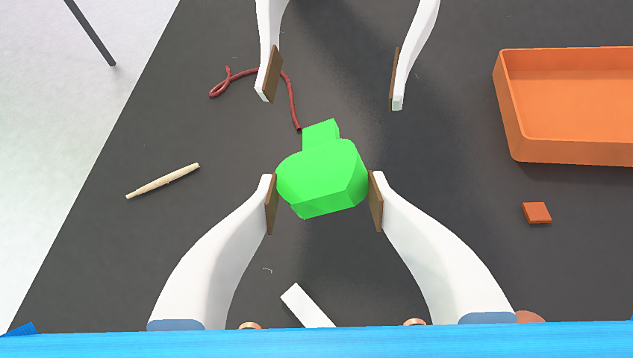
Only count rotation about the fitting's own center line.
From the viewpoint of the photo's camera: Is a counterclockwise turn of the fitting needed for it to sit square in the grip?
No
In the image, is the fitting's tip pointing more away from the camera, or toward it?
Away
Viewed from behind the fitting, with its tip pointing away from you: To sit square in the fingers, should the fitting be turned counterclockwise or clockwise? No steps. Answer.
Clockwise
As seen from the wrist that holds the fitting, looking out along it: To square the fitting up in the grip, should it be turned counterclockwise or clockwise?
Clockwise
